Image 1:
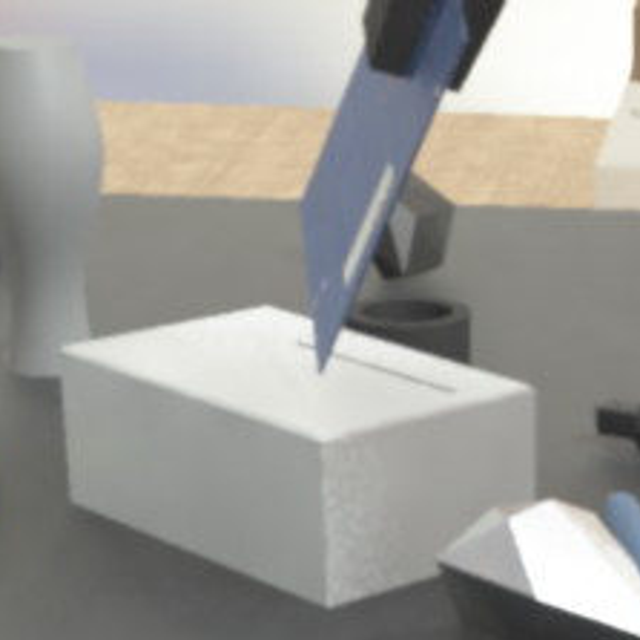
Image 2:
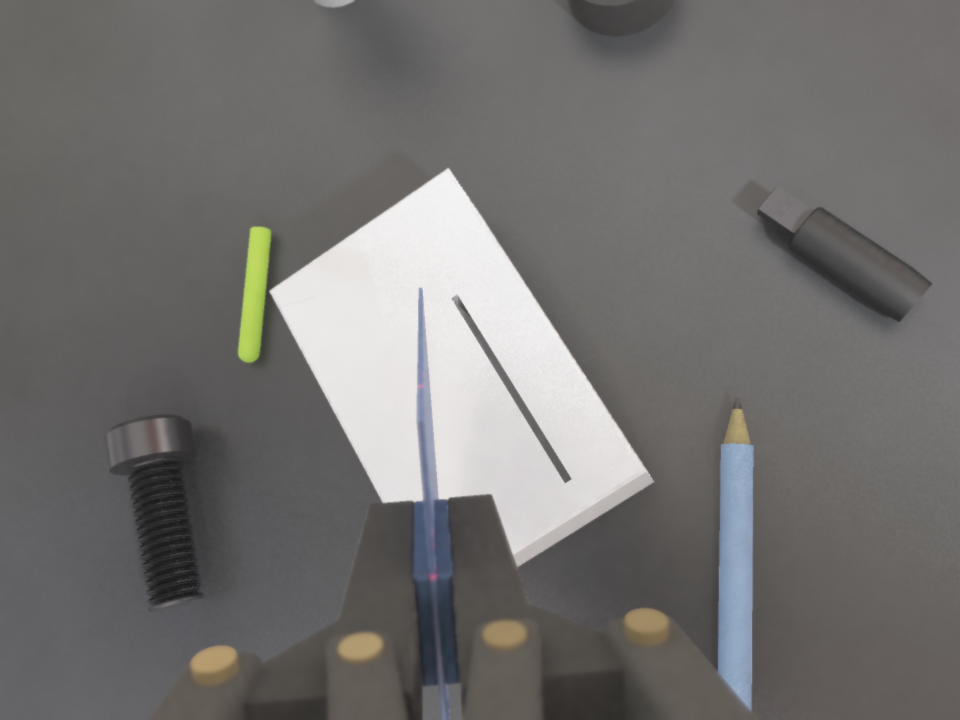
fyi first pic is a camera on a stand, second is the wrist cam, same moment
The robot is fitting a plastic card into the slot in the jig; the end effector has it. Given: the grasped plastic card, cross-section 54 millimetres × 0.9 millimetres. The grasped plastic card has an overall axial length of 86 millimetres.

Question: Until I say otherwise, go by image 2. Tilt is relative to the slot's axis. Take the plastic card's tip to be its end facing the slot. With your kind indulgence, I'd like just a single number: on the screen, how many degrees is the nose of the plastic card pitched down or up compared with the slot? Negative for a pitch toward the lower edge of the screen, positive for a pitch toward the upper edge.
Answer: +27.3°
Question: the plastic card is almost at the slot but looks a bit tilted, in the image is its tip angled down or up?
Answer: its tip is angled up.
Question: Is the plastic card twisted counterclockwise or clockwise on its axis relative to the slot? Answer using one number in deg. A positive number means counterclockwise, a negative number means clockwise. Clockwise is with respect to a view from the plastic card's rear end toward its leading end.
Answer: -30.1
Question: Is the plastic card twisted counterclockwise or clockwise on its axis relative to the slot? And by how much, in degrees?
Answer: 30.1° clockwise
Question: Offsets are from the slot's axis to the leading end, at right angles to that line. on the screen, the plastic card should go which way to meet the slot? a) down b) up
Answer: b
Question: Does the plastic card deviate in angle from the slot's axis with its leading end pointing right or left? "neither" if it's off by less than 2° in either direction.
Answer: Left
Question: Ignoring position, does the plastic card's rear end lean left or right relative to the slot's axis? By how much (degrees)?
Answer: 16.4° right
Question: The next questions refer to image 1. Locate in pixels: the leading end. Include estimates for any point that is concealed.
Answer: (310, 287)
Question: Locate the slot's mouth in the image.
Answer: (372, 366)
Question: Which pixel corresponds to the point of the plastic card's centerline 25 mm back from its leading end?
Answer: (347, 197)
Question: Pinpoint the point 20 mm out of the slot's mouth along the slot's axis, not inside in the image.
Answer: (369, 276)
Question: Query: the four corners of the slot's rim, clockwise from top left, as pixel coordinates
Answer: (292, 343), (299, 342), (456, 391), (449, 392)
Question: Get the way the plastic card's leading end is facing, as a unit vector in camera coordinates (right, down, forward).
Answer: [-0.41, 0.59, 0.69]
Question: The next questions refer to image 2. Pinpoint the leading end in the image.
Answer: (429, 405)
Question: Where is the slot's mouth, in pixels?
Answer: (509, 385)
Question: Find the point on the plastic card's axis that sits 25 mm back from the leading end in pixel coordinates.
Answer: (430, 445)
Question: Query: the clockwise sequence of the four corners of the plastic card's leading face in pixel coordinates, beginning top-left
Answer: (418, 293), (423, 293), (439, 508), (435, 509)
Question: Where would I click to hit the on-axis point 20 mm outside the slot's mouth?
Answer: (489, 369)
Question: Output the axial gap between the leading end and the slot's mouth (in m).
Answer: 0.020
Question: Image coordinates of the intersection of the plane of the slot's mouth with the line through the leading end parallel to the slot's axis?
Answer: (453, 417)
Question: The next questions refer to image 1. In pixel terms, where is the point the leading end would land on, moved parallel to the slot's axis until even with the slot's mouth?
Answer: (313, 378)
